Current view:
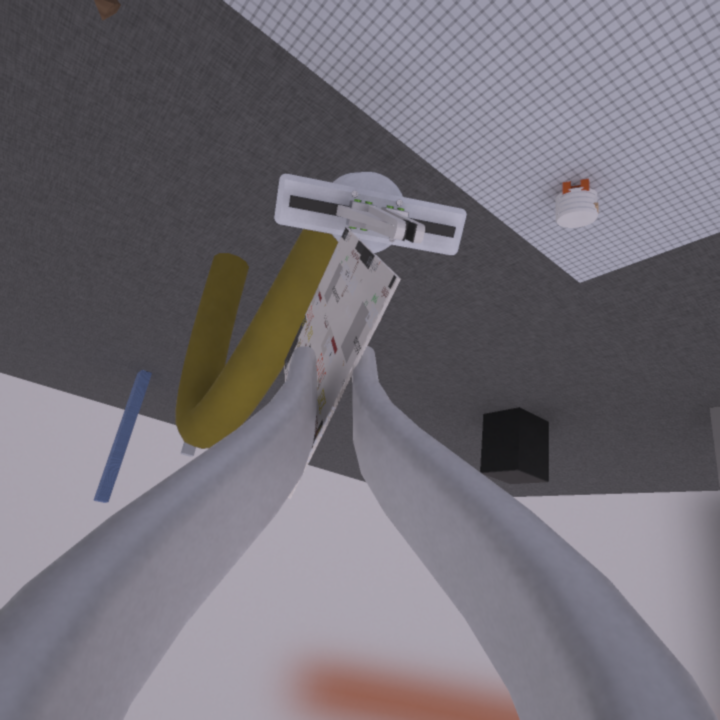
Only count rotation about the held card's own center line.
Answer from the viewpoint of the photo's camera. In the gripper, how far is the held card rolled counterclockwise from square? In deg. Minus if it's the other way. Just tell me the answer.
-26
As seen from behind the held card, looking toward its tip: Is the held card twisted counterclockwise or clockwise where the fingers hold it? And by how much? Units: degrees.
Clockwise, 26 deg
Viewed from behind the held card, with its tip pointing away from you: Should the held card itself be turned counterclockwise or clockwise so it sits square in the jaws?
Counterclockwise
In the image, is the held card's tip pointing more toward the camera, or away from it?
Away
